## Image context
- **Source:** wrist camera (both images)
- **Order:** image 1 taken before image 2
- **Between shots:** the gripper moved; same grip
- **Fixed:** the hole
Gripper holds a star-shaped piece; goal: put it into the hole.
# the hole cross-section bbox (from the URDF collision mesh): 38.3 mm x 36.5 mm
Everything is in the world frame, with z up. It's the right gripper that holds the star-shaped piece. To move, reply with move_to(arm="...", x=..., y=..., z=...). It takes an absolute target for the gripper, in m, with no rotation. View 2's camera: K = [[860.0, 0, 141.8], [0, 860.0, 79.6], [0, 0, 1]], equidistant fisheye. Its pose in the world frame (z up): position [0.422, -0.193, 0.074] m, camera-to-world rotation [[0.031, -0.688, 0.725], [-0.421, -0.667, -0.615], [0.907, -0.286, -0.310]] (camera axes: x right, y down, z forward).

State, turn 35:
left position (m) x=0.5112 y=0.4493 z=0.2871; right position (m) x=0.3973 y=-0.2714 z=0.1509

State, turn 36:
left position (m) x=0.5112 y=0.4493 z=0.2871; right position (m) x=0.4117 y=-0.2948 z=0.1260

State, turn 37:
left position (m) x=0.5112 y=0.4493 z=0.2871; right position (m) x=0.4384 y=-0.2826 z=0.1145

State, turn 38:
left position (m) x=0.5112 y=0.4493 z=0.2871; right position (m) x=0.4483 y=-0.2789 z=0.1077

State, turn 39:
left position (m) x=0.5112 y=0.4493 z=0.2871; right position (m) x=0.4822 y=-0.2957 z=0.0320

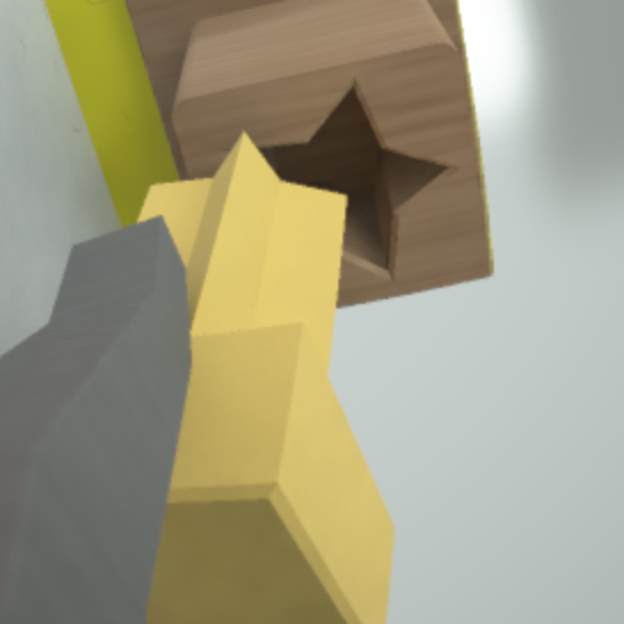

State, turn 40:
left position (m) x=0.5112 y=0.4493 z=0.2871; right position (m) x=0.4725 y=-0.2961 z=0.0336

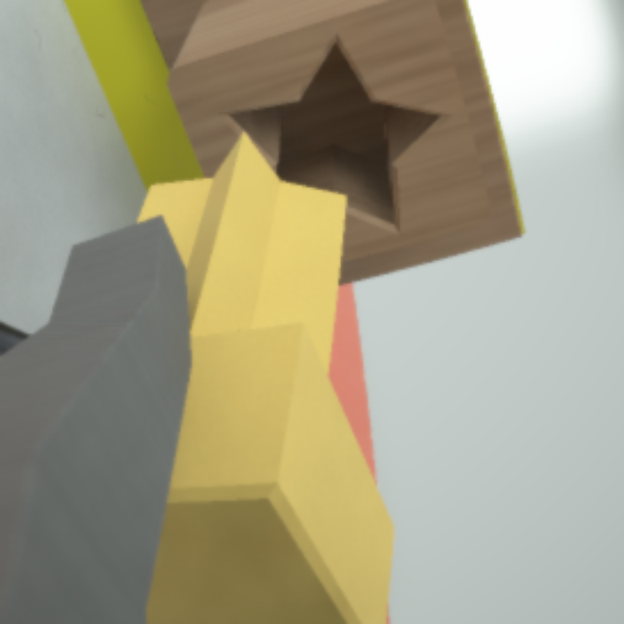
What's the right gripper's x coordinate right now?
0.4725 m
